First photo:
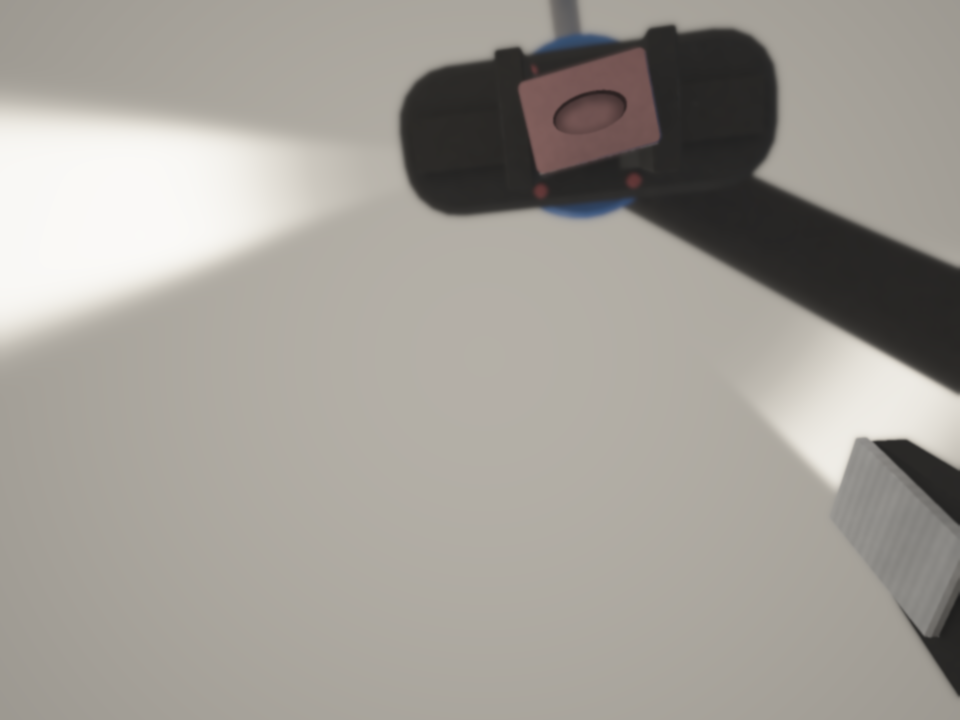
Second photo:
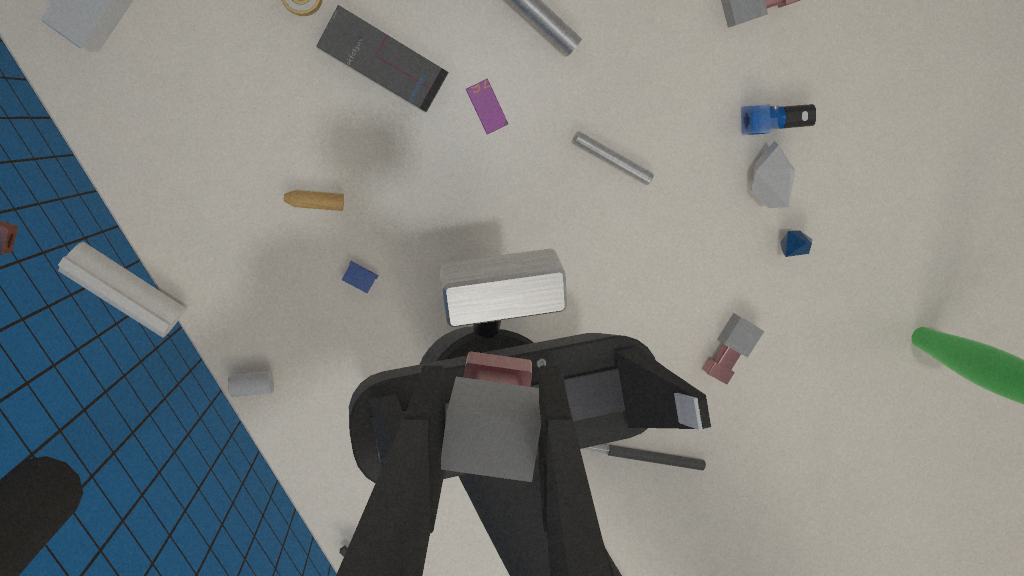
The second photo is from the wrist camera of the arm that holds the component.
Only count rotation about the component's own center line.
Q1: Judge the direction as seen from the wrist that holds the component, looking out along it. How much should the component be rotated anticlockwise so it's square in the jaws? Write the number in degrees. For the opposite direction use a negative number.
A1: 8.2

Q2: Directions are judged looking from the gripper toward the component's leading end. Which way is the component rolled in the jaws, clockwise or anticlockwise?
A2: Clockwise
